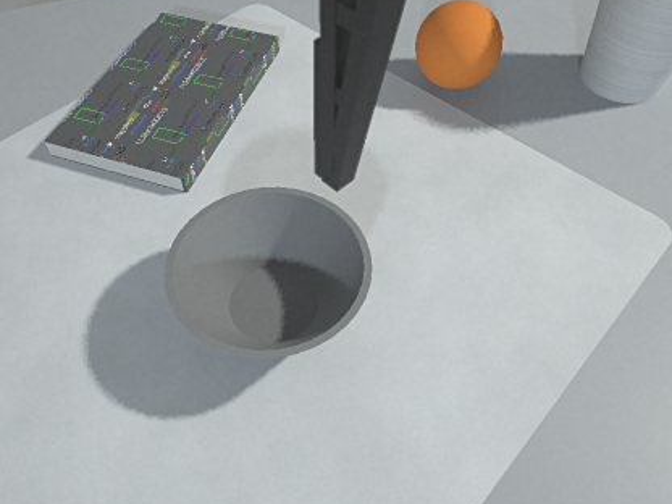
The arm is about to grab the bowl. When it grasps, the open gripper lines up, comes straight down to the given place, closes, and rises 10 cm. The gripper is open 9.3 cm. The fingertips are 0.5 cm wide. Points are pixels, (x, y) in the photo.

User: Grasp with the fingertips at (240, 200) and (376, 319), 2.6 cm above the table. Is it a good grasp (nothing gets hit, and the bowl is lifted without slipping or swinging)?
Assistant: Yes
